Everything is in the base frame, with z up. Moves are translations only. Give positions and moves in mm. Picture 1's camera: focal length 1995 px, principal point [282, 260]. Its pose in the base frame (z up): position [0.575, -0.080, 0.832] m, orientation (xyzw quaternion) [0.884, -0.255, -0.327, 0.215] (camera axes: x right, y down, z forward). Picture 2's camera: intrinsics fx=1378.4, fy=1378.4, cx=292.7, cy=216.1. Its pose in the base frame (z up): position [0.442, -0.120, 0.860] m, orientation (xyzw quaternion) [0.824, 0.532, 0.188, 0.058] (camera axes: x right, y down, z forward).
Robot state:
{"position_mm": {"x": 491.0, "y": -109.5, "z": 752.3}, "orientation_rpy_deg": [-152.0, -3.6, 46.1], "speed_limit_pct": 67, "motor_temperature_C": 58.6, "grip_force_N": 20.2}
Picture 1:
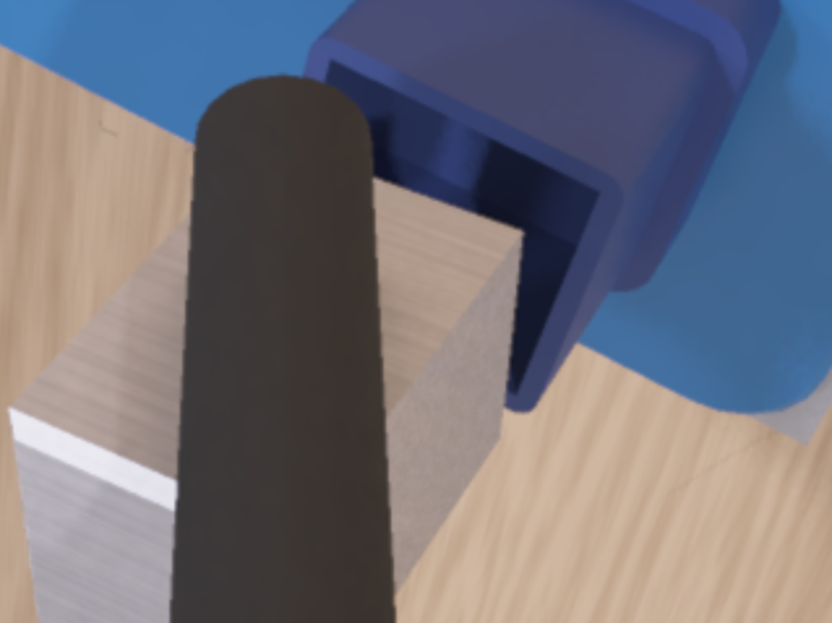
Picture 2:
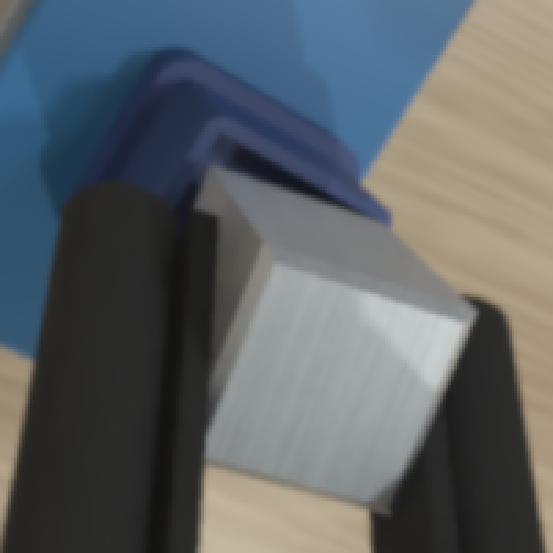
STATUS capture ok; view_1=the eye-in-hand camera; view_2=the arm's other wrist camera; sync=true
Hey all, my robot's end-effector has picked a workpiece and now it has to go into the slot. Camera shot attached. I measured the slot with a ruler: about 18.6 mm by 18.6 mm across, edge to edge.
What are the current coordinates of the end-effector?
{"x": 491.0, "y": -109.5, "z": 752.3}

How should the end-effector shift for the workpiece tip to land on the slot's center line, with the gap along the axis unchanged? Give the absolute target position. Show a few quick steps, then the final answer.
Now at {"x": 491.0, "y": -109.5, "z": 752.3}
Move by {"x": 0.0, "y": 0.1, "z": 0.0}
x: 491.0 + 0.0 = 491.0
y: -109.5 + 0.1 = -109.4
z: 752.3 + 0.0 = 752.3
Final answer: {"x": 491.0, "y": -109.4, "z": 752.3}
